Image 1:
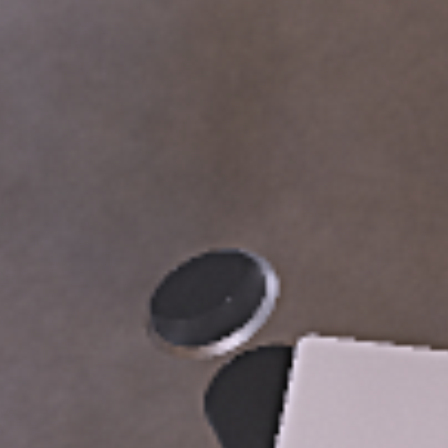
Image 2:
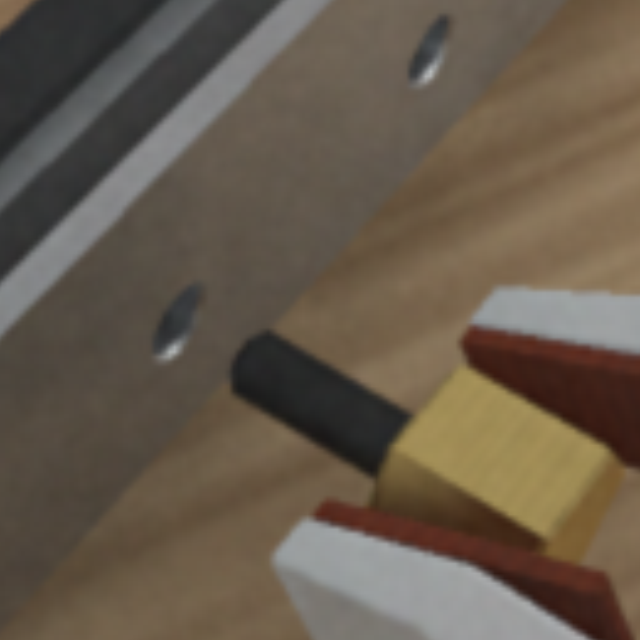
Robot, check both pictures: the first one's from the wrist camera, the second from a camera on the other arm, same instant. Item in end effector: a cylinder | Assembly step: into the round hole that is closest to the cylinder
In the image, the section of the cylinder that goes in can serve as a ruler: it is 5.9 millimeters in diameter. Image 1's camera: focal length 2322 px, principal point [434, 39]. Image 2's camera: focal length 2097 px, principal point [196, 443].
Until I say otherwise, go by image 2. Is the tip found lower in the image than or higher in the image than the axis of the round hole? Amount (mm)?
higher, 0.2 mm

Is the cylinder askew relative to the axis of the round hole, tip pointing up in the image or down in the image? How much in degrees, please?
down, 0.1°

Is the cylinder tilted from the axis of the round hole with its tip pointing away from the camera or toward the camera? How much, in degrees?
away, 0.2°

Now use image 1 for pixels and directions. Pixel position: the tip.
[253, 379]

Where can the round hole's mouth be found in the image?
[211, 304]

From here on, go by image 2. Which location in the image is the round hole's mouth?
[179, 322]

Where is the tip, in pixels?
[245, 358]

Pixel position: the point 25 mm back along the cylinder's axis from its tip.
[517, 521]

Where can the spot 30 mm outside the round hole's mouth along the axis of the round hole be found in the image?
[500, 515]

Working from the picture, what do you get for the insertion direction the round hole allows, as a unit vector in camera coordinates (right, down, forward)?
[-0.80, -0.50, 0.33]

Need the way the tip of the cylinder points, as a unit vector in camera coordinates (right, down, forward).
[-0.80, -0.50, 0.34]

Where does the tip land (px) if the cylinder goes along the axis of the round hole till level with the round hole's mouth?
[181, 320]

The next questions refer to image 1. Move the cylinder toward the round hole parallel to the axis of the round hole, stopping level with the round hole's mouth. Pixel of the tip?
[211, 301]
